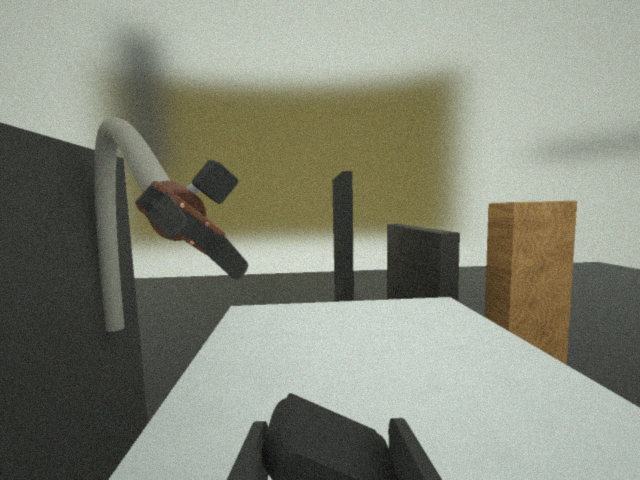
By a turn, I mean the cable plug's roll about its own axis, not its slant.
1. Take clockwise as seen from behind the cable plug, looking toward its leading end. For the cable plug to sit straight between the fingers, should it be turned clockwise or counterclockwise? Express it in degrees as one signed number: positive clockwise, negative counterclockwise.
-25
